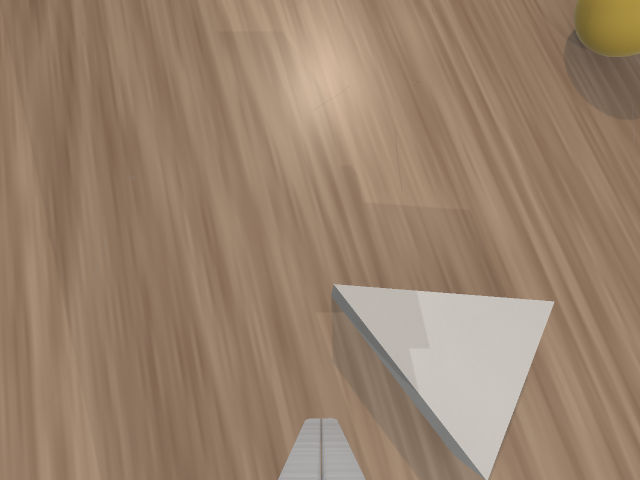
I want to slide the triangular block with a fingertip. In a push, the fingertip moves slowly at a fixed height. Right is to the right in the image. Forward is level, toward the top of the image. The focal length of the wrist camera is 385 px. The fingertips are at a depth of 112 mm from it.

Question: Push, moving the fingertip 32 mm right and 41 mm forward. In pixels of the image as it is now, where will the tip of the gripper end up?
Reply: [420, 284]

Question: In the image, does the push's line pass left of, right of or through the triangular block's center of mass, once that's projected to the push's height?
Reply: Left of it

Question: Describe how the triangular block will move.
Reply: It slides, and turns clockwise by about 45° (seen from above).
